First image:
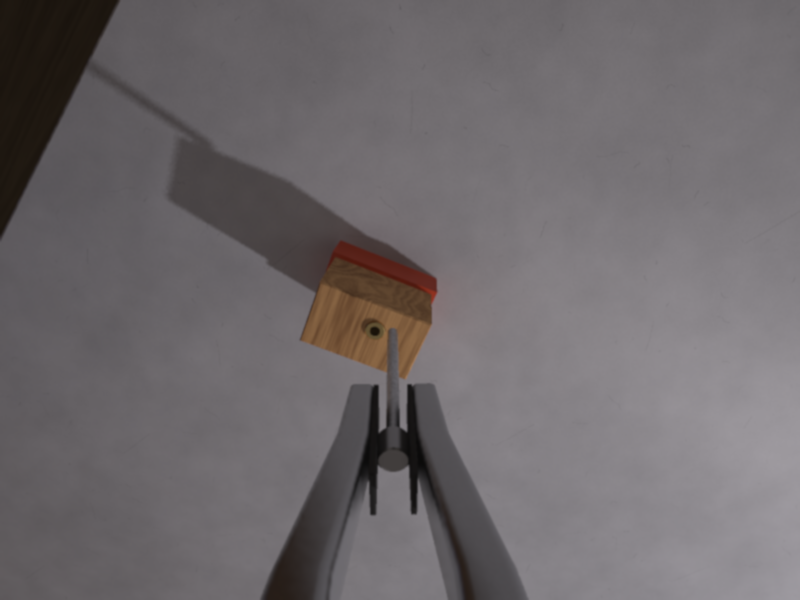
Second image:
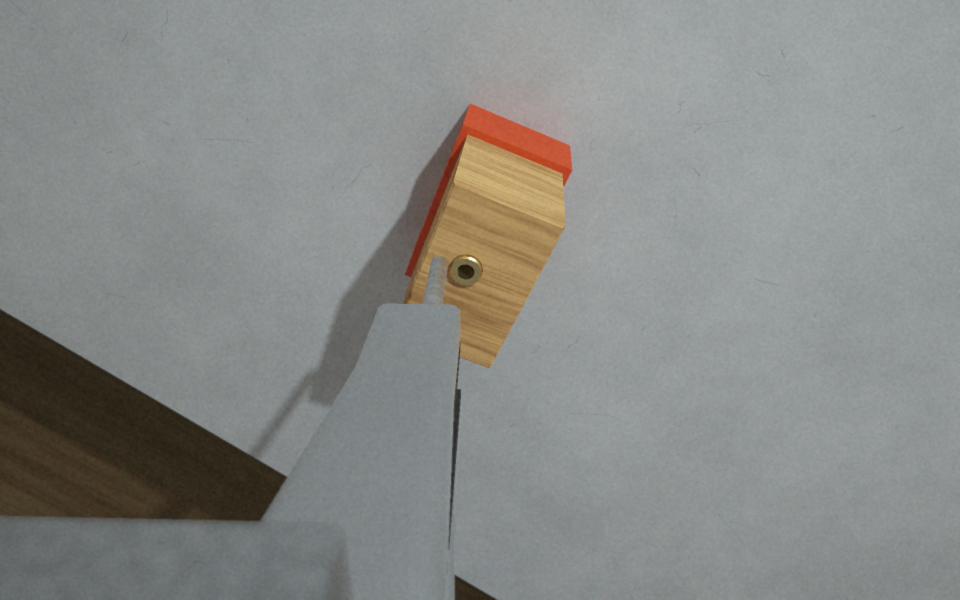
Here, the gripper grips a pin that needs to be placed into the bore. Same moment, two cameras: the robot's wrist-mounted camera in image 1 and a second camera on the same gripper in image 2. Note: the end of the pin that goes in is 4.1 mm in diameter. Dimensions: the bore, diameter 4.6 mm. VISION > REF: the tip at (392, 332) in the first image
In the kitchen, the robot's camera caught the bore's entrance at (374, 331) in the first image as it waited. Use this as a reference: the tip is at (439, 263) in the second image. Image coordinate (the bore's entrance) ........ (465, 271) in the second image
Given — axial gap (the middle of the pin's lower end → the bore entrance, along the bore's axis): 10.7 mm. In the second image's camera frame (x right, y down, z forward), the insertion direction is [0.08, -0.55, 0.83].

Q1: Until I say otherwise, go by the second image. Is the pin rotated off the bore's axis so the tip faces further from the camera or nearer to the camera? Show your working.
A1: If it were straight, the pin would be seen about 31° from end-on
It's seen about 26° from end-on
Its tail end leans 31 - 26 = 5° nearer to the camera, so its tip points further from the camera
Answer: Further
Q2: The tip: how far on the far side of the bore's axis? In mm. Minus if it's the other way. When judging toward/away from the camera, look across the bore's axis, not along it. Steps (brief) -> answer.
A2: The second image: tip at (439, 263), bore at (465, 271)
The first image: tip at (392, 332), bore at (374, 331)
Let g be the gap along the axis, d the offset away from the second image's camera, and s the offset to the right in the second image
s ≈ -6.8 mm
In the second image it looks -0.7 mm out along the axis: 0.52 g + 0.85 d + 0.03 s = -0.7
In the first image it looks 6.9 mm across the axis (right is positive): -1.0 d + 0.02 s = 6.9
Solving: g = 10.5 mm, d = -7.0 mm
Answer: -7.0
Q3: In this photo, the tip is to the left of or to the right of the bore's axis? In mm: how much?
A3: Left, 6.8 mm
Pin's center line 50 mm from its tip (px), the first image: (393, 416)
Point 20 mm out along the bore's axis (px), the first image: (369, 354)
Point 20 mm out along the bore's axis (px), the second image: (457, 315)
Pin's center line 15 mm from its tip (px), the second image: (434, 293)
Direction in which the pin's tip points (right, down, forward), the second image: [0.02, -0.48, 0.88]
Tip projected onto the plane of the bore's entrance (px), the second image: (445, 242)
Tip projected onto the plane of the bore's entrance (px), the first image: (394, 320)
